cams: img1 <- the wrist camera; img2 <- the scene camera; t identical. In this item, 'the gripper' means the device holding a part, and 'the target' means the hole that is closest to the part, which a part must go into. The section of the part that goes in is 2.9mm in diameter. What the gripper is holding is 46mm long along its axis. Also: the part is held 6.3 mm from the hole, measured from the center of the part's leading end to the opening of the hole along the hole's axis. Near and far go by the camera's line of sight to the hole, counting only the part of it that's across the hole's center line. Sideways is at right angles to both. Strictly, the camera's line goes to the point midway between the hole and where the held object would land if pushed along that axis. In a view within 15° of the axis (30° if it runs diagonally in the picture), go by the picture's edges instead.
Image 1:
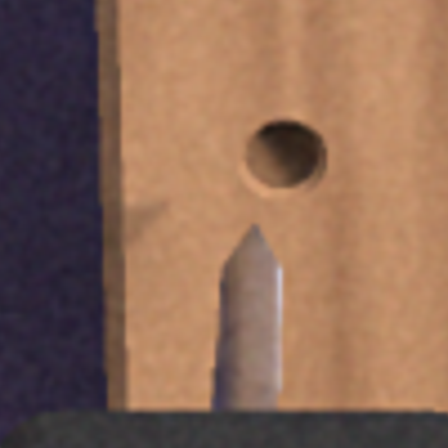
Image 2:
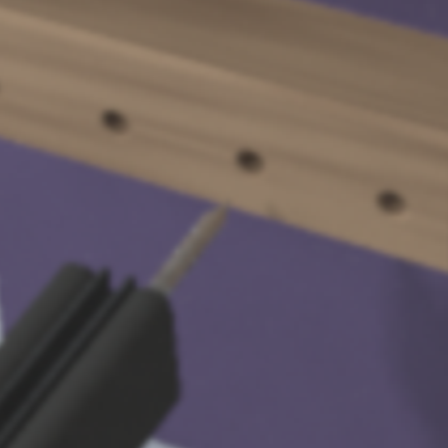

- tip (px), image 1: [254, 228]
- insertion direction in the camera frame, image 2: [0.48, -0.64, 0.60]
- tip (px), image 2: [228, 202]
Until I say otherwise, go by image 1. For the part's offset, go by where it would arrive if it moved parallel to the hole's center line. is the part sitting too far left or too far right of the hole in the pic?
too far left
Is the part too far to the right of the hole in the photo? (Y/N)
N
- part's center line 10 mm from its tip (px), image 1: [248, 343]
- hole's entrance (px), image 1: [282, 159]
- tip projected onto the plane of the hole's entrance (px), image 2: [251, 173]
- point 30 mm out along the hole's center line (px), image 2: [138, 306]
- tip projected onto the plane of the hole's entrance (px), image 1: [252, 161]
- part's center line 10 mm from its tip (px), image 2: [190, 250]
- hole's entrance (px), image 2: [250, 164]
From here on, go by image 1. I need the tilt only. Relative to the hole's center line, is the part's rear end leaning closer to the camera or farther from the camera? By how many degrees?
1.6° closer
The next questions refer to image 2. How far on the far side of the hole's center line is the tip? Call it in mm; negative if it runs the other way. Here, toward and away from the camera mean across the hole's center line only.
1
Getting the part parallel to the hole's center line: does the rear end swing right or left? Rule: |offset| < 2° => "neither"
neither
